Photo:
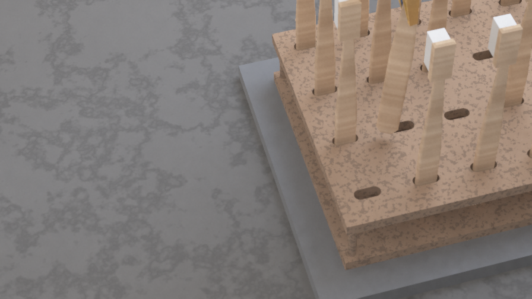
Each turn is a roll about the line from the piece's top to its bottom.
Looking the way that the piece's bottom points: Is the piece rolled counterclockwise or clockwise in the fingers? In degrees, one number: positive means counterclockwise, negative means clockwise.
-28
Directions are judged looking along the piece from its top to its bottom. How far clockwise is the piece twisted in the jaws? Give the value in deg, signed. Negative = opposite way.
28
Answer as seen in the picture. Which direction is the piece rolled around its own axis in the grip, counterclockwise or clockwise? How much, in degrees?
28 degrees clockwise
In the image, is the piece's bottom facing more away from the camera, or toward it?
away
